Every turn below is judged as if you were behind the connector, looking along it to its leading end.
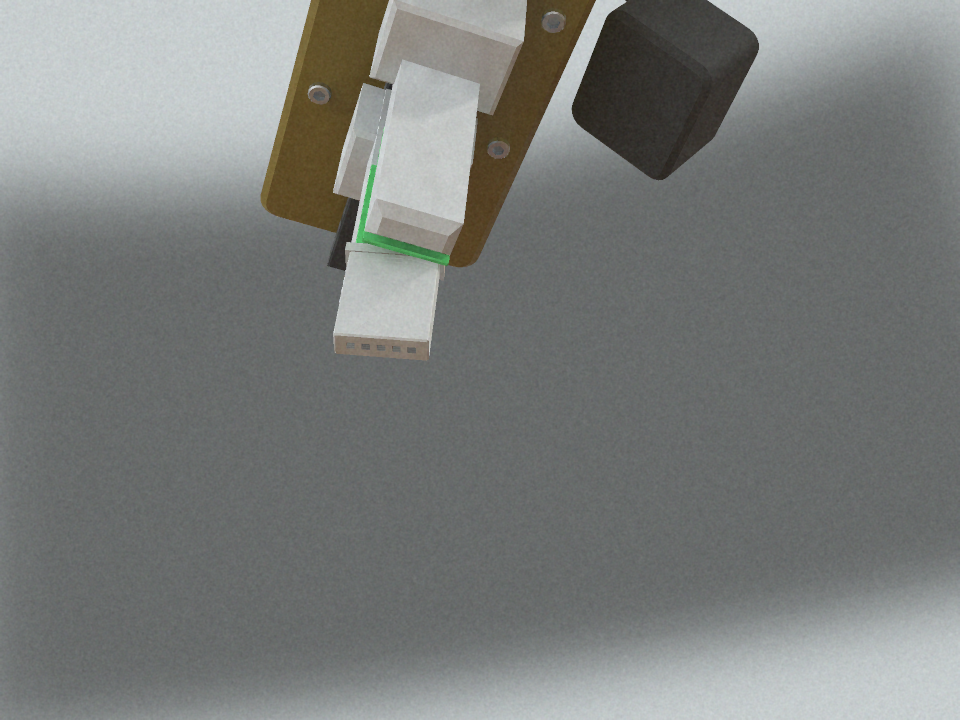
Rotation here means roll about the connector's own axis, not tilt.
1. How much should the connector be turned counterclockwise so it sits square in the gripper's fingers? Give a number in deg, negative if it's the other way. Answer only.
16
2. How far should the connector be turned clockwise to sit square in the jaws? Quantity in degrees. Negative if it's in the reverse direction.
-16
